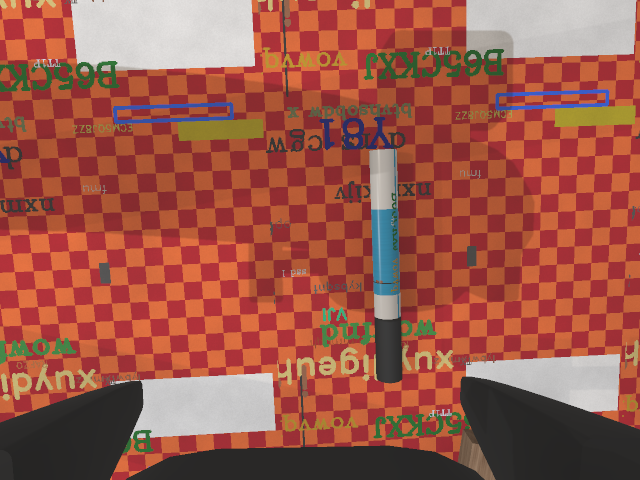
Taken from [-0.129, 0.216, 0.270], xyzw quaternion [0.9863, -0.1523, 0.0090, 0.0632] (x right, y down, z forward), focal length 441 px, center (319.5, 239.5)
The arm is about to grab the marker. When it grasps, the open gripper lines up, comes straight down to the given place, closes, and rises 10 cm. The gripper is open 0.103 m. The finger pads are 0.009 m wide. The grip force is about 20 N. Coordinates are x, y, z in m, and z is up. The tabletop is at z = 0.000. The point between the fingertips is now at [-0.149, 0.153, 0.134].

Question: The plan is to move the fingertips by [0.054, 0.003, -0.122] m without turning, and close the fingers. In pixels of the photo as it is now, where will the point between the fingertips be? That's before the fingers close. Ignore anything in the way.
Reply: [388, 265]

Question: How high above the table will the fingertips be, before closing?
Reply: 0.012 m

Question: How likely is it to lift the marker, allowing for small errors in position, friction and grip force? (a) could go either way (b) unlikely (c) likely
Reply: a

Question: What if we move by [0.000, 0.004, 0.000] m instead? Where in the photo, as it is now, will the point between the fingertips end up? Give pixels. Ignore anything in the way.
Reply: [300, 380]

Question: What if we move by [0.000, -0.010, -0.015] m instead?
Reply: [311, 396]

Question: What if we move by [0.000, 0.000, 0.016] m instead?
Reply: [303, 418]

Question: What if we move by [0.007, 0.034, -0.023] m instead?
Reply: [292, 272]
